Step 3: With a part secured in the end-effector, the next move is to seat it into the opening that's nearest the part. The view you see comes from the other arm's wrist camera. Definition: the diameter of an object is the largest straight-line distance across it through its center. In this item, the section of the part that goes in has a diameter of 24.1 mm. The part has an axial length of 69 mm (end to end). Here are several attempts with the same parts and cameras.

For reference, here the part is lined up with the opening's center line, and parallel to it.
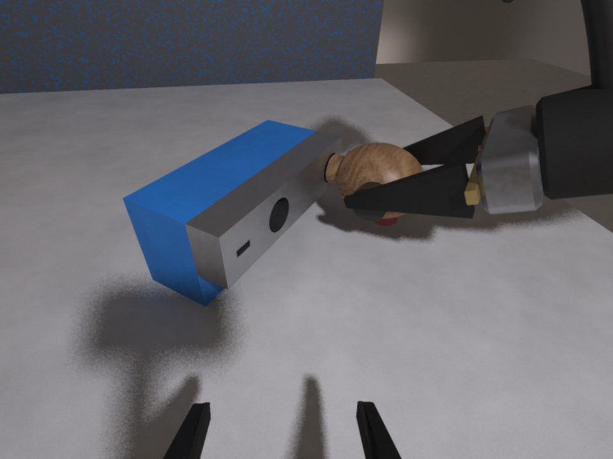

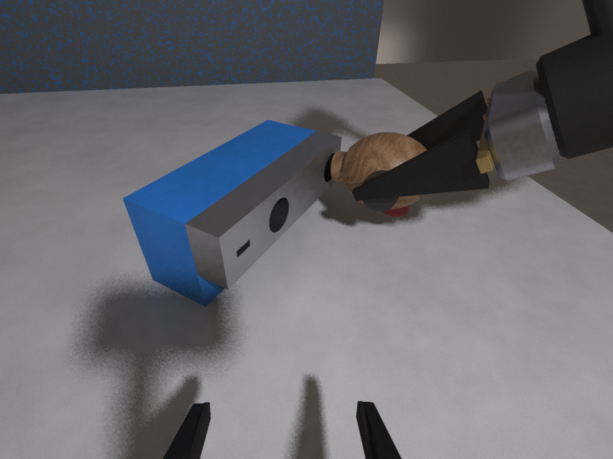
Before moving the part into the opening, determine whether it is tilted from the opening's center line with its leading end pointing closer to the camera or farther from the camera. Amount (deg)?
farther, 1.3°
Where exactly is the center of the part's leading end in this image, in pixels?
(336, 166)

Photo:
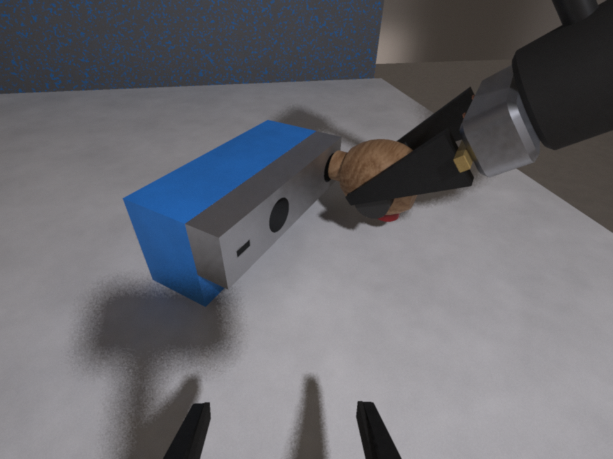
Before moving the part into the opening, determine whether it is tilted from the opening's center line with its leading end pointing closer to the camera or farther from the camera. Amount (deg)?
closer, 0.5°
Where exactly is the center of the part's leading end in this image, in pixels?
(334, 164)

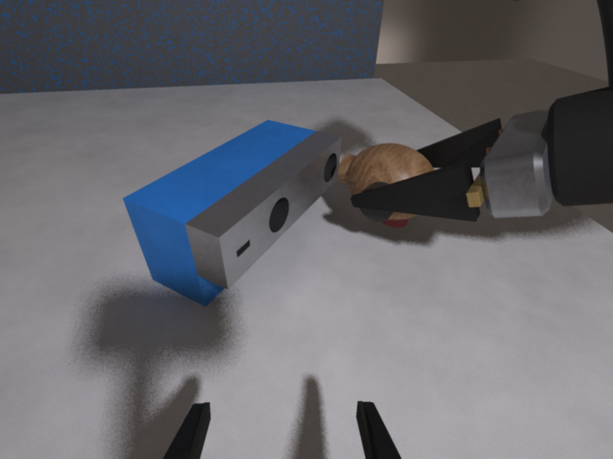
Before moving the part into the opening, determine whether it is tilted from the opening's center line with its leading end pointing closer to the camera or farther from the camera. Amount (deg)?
farther, 5.9°
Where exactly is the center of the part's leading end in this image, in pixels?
(344, 167)

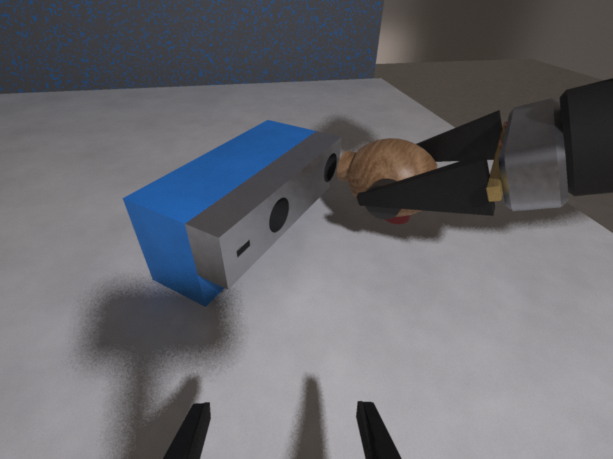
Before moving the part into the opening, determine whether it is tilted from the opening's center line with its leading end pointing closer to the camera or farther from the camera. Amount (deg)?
0.0°
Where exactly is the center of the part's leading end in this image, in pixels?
(342, 165)

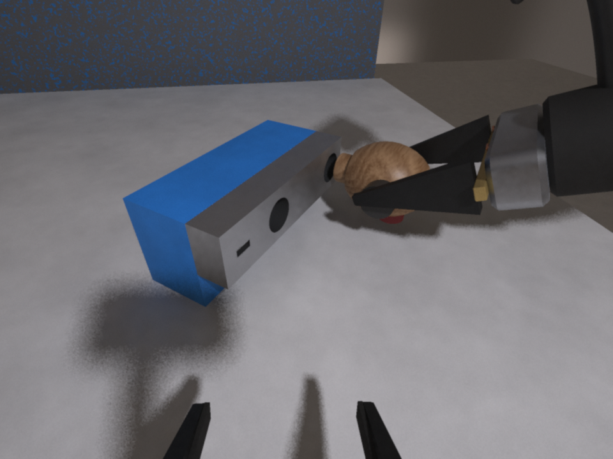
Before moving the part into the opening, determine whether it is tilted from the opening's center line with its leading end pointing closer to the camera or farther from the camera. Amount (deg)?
0.0°
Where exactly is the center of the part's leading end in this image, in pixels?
(339, 166)

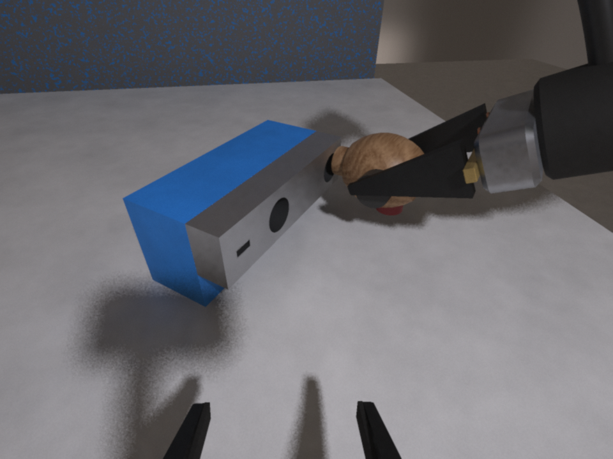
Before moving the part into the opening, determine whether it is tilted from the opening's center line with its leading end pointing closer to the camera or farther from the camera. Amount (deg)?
farther, 3.0°
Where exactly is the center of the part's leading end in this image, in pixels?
(337, 159)

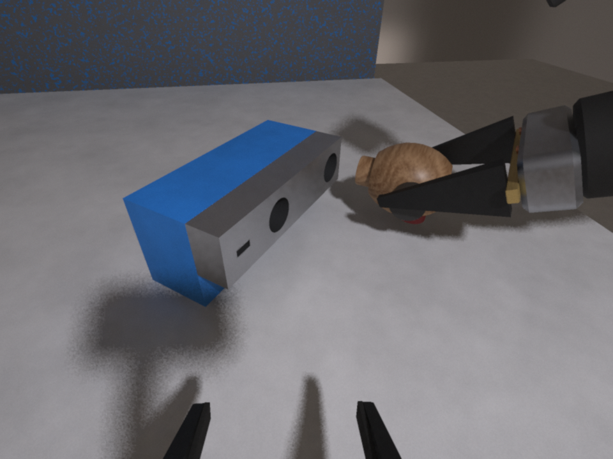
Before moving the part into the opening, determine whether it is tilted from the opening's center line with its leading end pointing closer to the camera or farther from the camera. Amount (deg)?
closer, 5.5°
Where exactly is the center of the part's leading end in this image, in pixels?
(359, 169)
